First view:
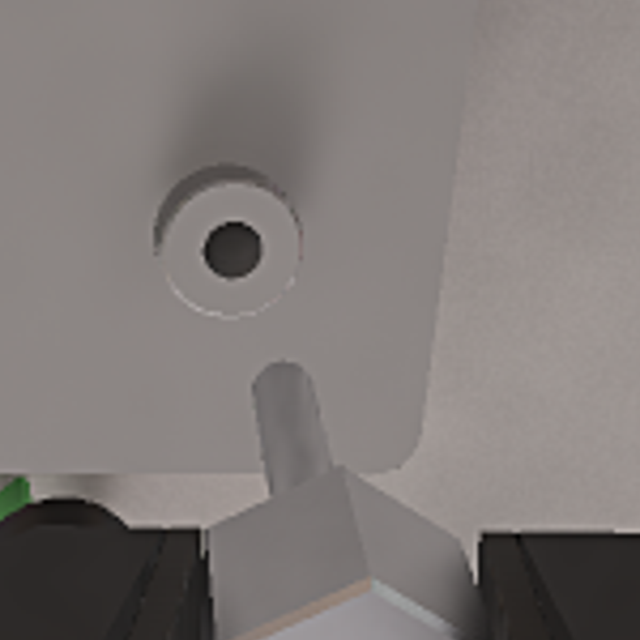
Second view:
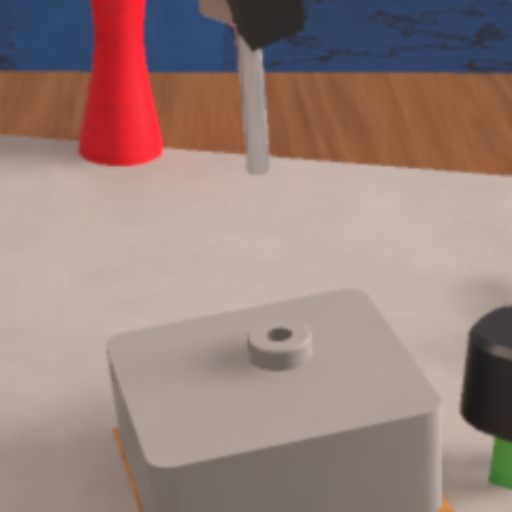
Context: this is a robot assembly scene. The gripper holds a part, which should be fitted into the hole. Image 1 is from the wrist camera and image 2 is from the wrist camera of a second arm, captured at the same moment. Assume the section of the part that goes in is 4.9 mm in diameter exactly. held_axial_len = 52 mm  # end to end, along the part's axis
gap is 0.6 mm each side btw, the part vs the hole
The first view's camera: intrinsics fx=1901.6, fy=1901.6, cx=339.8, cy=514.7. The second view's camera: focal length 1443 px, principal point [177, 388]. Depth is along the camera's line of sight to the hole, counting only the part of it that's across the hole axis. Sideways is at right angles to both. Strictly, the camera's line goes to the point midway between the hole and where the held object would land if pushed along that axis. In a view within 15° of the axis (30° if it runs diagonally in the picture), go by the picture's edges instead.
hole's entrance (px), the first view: [233, 250]
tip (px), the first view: [282, 390]
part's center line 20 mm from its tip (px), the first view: [304, 491]
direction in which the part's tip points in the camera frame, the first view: [-0.10, -0.41, 0.91]
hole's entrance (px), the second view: [278, 334]
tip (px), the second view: [258, 169]
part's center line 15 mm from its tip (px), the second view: [253, 104]
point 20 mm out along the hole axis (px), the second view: [272, 255]
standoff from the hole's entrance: 4.2 cm
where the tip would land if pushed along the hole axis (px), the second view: [272, 343]
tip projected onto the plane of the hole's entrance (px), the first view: [203, 226]
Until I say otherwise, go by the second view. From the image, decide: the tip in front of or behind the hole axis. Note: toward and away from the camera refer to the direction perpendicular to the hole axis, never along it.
in front
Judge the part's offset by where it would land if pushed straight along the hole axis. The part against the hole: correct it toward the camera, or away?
away
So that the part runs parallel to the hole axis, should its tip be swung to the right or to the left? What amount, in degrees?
0°
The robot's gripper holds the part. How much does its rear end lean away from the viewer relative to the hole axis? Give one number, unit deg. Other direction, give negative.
-7
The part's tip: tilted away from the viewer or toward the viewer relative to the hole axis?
away
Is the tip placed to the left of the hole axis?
yes
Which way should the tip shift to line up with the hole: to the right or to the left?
right
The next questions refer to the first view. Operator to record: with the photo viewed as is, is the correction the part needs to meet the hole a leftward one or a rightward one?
Rightward
